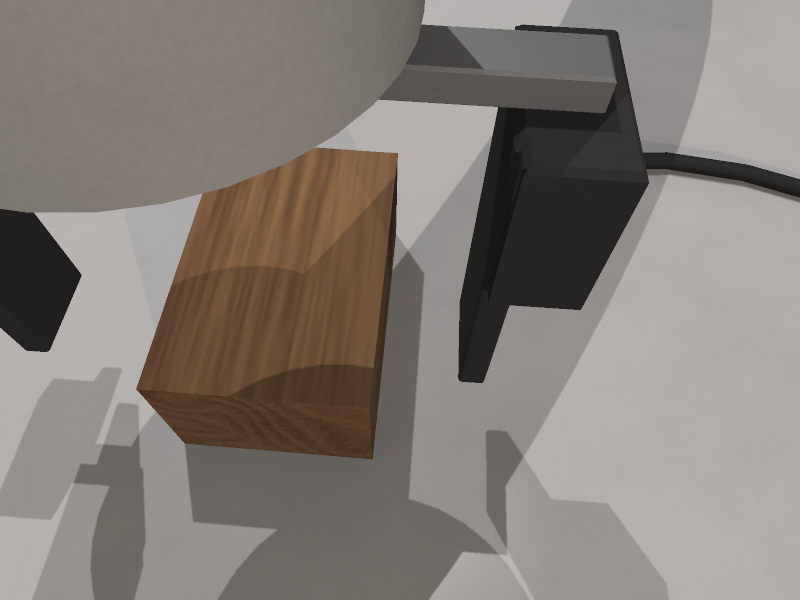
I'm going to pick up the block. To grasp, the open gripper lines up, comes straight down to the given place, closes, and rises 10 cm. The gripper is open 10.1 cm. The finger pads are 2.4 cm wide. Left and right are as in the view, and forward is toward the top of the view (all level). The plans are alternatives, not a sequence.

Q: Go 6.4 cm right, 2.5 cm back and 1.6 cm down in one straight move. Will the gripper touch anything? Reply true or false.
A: true

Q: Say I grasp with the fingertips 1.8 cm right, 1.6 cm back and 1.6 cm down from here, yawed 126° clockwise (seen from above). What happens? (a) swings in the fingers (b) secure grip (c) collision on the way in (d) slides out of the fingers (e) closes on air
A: d

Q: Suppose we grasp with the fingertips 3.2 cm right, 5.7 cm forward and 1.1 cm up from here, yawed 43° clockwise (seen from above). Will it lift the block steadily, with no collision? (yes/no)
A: no

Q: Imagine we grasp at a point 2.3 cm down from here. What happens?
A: It's held firmly, and lifts cleanly.

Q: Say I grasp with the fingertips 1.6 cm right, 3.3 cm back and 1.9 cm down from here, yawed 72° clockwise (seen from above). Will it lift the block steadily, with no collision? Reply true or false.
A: false

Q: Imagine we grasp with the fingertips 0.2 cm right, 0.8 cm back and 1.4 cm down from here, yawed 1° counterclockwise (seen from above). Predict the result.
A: It's held firmly, and lifts cleanly.

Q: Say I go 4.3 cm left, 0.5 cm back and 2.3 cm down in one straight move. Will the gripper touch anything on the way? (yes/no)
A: yes

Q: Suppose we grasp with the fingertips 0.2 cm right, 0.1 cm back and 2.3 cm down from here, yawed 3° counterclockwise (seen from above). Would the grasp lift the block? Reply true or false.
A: true

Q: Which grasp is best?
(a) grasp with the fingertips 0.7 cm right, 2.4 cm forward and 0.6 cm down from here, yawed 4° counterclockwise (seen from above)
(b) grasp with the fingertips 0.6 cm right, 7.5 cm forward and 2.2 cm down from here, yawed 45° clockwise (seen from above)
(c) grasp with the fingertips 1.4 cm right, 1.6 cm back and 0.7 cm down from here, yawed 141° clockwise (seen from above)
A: (a)

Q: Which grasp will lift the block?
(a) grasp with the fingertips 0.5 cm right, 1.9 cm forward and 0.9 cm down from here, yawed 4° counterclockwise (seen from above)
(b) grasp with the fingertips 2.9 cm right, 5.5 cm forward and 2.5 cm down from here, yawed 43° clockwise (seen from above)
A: (a)

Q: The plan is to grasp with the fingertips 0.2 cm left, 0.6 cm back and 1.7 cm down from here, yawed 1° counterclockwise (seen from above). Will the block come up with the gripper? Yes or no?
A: Yes
